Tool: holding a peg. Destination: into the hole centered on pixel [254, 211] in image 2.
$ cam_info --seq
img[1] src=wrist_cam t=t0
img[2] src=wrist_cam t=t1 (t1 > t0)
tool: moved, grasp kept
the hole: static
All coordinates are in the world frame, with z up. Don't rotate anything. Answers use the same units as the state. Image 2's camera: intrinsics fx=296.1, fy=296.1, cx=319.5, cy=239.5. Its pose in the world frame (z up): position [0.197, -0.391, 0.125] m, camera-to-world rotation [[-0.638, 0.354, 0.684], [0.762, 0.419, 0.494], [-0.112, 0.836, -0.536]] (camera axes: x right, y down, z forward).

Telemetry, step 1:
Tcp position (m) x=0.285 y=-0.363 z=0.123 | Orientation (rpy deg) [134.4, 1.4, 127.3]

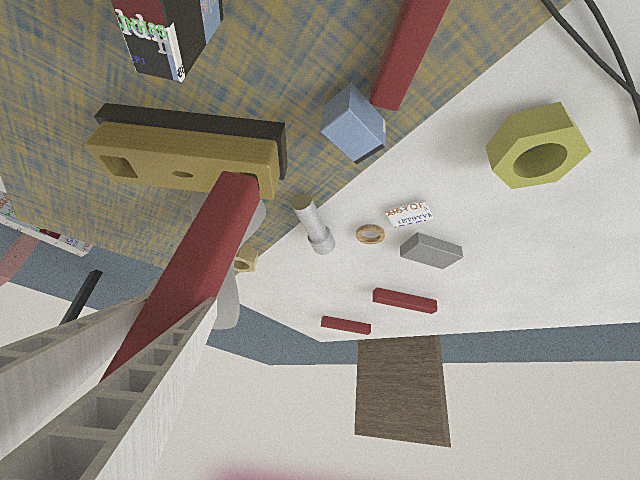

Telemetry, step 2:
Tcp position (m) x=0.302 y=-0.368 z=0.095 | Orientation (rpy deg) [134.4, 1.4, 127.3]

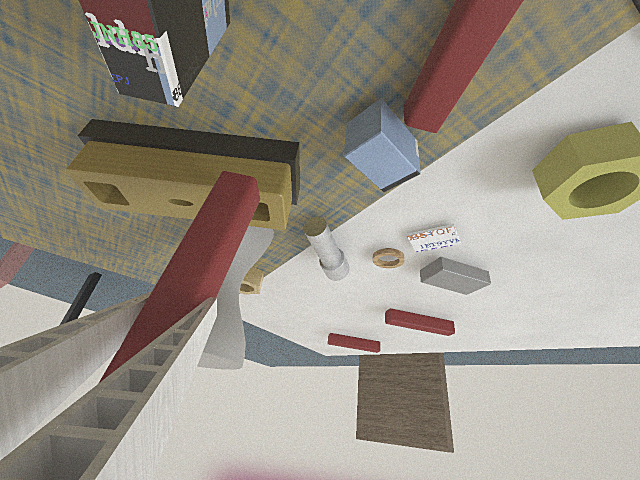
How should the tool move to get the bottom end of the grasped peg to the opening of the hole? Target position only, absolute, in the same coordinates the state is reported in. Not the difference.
x=0.324 y=-0.352 z=0.086
